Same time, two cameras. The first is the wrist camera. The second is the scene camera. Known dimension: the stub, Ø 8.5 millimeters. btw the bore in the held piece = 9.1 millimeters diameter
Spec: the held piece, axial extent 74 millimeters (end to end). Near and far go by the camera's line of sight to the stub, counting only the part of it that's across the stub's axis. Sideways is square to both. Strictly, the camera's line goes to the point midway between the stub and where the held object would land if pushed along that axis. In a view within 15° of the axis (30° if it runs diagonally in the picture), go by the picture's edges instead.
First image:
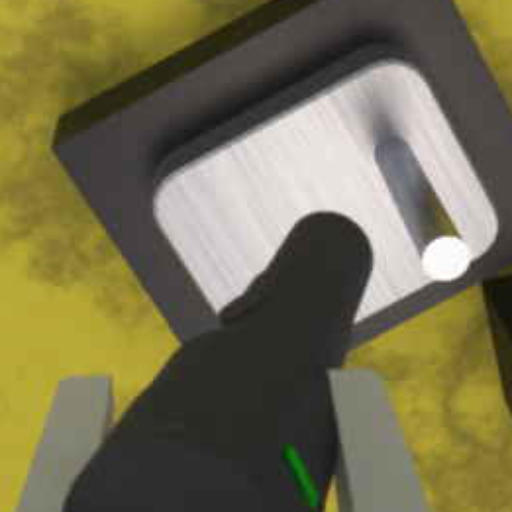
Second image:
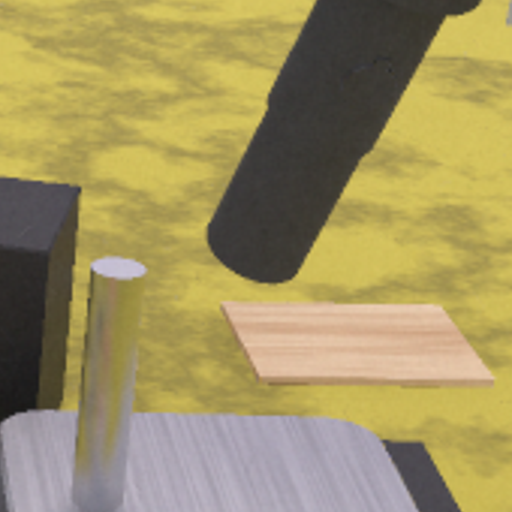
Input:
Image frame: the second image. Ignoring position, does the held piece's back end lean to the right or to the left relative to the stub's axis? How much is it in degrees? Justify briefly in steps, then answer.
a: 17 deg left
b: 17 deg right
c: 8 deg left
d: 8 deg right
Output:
Leading end at (252, 249)
30 mm back along its center line: (337, 89)
If it were straight, that would be at (276, 49)
The difference has a component of 62.9 px to the right
At about 7.34 px/mm, that's 62.9 / 7.34 = 8.6 mm
Its back end leans asin(8.6 / 30) = 17° that way, so its leading end points to the left
Final answer: b

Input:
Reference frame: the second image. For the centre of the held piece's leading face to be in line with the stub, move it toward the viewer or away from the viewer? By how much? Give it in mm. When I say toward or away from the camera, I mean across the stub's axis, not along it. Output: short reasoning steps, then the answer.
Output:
The second image: leading end at (252, 249), stub at (118, 267)
The first image: leading end at (329, 254), stub at (446, 258)
Let g be the gap along the axis, d the offset away from the second image's camera, and s the offset to the right in the second image
s ≈ 19.4 mm
In the second image it looks 4.3 mm out along the axis: 0.93 g + 0.37 d - 0.01 s = 4.3
In the first image it looks -8.4 mm out along the axis: 0.59 g + 0.8 d - 0.13 s = -8.4
Solving: g = 11.0 mm, d = -15.4 mm
Final answer: 15.4 mm away

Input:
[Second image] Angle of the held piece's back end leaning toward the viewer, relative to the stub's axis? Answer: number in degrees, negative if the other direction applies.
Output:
+17

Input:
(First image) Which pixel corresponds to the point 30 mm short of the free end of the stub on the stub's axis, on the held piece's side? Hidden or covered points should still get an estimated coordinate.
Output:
(505, 374)

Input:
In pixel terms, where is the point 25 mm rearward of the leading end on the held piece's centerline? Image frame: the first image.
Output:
(295, 322)

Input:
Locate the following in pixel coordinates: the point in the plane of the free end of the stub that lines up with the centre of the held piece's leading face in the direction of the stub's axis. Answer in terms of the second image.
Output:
(243, 319)

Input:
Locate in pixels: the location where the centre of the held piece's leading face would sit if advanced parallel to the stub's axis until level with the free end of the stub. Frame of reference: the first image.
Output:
(318, 218)

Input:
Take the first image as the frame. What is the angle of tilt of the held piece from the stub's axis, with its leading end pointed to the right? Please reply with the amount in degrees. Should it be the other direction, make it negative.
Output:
+15

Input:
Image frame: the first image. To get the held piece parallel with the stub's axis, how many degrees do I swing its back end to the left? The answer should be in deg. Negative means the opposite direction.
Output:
-15
